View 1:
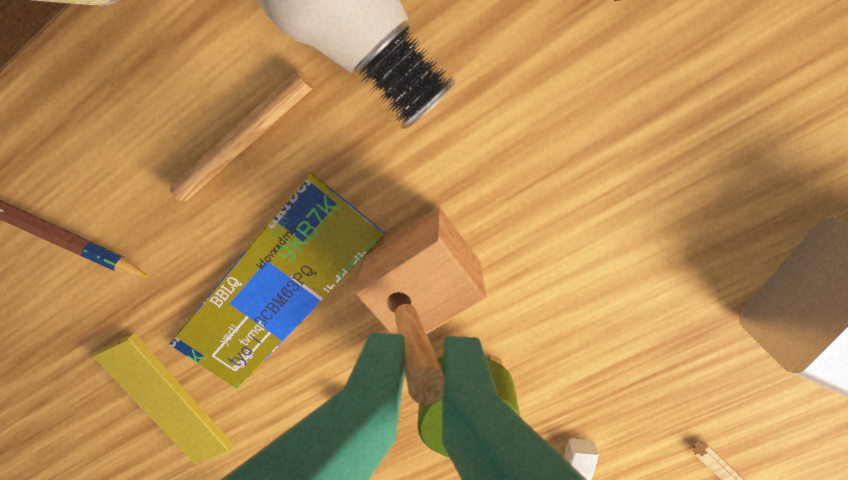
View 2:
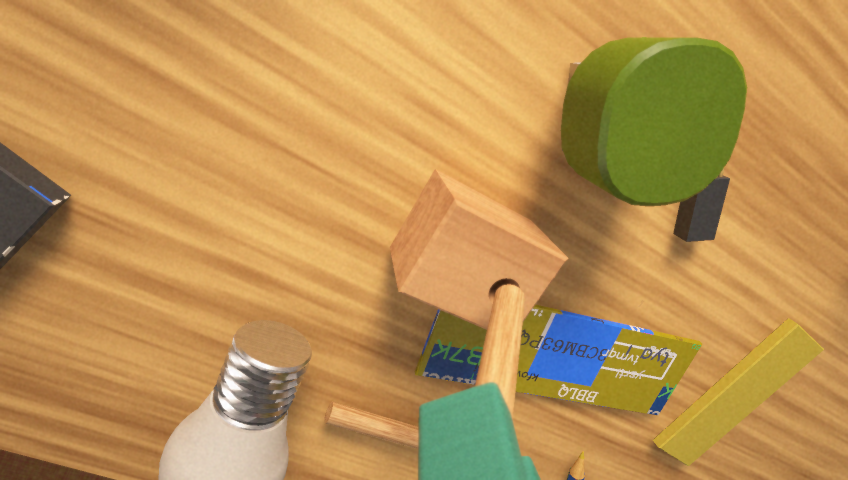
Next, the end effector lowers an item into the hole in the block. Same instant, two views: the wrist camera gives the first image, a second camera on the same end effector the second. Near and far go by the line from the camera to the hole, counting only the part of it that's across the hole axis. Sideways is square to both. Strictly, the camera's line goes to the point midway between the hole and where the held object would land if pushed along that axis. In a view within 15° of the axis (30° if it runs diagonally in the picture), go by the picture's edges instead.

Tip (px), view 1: [406, 315]
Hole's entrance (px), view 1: [399, 303]
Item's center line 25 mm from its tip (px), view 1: [410, 331]
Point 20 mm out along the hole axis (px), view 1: [394, 332]
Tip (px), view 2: [509, 297]
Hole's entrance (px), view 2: [504, 292]
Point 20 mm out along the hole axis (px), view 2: [527, 330]
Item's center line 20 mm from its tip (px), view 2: [503, 339]
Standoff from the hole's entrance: 8.2 mm
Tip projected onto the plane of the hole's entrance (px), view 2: [501, 284]
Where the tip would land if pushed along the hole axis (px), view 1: [407, 303]

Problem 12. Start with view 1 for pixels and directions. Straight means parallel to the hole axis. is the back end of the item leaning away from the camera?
no

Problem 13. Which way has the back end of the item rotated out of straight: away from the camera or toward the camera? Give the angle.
Toward the camera, 22°

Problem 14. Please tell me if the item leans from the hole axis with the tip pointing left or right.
Left

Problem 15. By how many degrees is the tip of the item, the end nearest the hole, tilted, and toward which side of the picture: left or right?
5° to the left

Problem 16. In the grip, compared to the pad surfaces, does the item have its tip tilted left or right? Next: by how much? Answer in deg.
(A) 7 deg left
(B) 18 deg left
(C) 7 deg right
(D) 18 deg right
A

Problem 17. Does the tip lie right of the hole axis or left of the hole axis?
Right

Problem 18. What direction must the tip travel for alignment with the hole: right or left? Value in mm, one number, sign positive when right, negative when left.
-3.3

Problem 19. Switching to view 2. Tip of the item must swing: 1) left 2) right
1

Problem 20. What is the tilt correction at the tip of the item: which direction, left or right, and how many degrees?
Left, 20°
